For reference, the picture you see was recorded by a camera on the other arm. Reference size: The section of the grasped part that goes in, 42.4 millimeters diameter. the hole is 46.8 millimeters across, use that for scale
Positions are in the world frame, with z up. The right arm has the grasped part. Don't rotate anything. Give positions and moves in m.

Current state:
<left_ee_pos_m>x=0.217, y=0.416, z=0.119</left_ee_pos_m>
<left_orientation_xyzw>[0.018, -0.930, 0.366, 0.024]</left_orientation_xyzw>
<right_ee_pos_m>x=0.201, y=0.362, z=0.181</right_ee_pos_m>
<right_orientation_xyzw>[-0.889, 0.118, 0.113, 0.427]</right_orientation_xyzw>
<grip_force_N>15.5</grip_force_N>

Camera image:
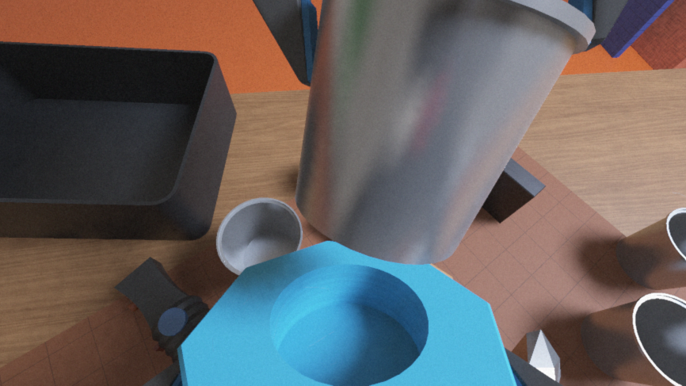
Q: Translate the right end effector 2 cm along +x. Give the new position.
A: x=0.221, y=0.362, z=0.181
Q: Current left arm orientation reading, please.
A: [0.018, -0.930, 0.366, 0.024]
